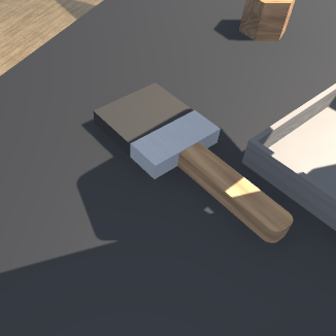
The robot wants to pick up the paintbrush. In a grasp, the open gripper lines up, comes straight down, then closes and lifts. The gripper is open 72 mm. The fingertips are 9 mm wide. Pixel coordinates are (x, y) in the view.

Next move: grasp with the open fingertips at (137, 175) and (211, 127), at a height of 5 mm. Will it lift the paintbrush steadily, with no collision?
Yes
